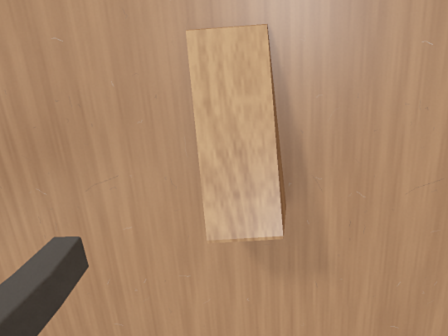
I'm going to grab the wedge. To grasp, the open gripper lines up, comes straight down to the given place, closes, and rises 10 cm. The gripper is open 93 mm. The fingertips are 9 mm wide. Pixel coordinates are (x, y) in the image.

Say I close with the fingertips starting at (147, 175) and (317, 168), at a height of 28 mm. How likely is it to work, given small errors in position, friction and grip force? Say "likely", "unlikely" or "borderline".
borderline
